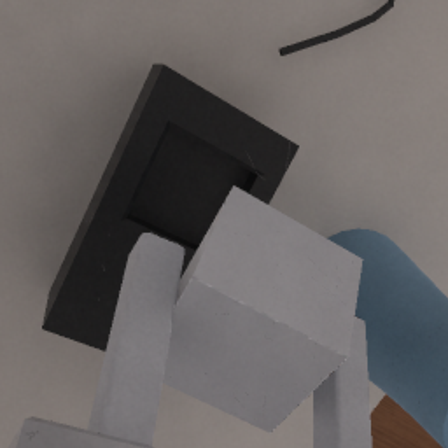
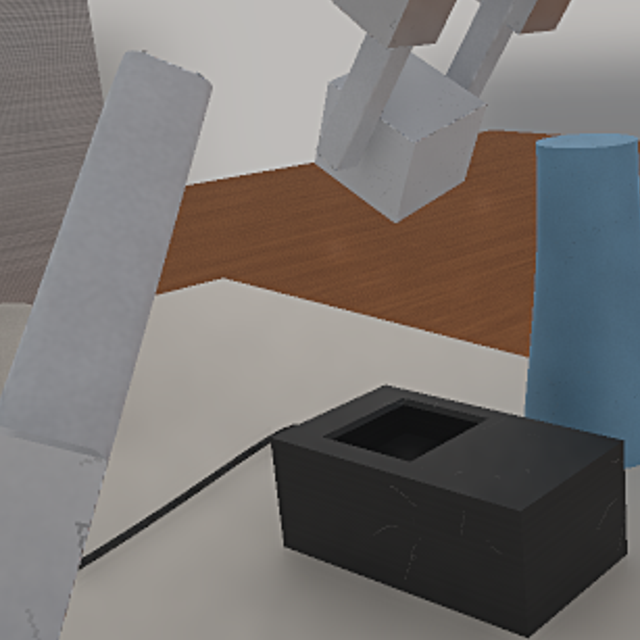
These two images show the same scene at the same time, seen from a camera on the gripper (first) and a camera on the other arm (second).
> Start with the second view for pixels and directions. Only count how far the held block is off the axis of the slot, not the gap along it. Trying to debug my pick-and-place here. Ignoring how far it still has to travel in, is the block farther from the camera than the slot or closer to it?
Farther
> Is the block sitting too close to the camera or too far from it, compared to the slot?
Too far
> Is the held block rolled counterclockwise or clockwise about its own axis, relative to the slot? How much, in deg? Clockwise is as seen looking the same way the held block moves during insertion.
3° counterclockwise
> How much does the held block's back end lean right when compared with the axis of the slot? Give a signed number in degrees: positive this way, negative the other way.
14
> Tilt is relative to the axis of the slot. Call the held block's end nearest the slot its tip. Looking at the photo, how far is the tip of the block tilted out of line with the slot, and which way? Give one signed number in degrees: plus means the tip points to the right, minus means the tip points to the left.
-14°
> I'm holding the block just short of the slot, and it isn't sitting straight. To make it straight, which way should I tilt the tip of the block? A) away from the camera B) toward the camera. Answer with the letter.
B
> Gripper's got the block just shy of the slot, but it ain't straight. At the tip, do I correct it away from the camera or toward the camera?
Toward
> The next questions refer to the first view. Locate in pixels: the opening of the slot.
(194, 197)
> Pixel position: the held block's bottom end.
(266, 269)
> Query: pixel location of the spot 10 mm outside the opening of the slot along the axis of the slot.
(198, 203)
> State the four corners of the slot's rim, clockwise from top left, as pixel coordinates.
(170, 127), (259, 176), (215, 260), (126, 219)
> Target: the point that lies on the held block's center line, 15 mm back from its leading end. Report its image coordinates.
(252, 313)
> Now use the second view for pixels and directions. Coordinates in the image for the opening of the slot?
(406, 427)
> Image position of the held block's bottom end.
(390, 173)
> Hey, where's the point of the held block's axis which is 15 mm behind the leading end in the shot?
(400, 134)
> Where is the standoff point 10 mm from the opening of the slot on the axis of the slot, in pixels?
(403, 398)
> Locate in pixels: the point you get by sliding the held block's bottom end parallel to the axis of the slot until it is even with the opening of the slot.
(412, 421)
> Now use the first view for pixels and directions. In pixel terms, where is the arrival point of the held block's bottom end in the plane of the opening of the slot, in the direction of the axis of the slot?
(208, 199)
